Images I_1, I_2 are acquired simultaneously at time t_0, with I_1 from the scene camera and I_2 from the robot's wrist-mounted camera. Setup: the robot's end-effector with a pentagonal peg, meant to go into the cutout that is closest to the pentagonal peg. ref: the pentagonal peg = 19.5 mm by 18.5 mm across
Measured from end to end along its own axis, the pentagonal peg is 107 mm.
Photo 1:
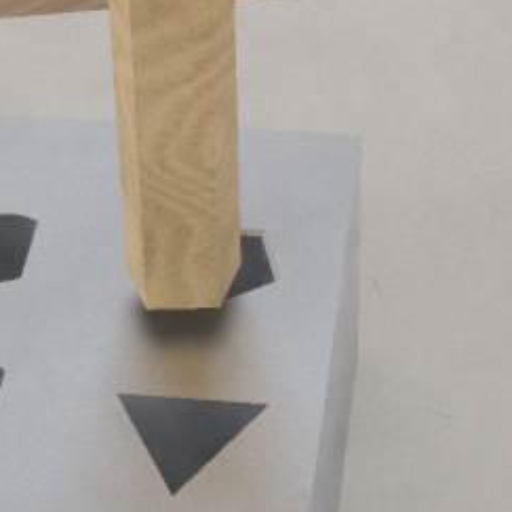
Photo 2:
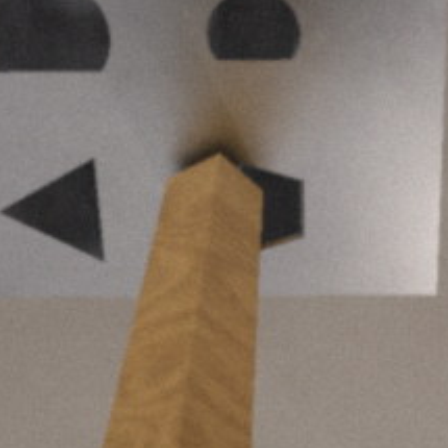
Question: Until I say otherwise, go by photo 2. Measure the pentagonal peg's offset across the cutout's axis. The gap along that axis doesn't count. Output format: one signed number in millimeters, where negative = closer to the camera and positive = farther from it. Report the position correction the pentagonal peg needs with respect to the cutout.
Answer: 3

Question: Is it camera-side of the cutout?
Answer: Yes.

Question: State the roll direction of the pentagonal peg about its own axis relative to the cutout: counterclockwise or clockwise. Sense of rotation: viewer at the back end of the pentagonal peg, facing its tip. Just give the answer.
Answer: clockwise

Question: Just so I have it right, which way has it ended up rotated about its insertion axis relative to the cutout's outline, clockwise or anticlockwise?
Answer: Clockwise

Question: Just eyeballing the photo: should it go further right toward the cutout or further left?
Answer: It should go further right.

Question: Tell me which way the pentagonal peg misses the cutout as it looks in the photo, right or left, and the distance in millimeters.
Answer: Left, 10 millimeters

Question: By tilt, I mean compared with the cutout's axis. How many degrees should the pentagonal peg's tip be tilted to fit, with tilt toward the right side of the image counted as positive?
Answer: 2°
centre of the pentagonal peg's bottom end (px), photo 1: (183, 276)
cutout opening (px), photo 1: (219, 261)
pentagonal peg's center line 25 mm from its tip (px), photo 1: (178, 156)
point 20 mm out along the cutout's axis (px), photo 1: (216, 170)
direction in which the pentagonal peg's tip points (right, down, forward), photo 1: [0.04, 0.79, 0.61]
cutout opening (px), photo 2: (260, 209)
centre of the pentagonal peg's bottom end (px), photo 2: (213, 198)
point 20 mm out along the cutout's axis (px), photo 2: (254, 258)
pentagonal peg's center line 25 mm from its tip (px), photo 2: (204, 261)
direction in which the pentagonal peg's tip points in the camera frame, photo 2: [-0.02, -0.37, 0.93]
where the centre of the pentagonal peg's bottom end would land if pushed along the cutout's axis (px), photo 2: (215, 189)
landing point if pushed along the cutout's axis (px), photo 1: (184, 295)
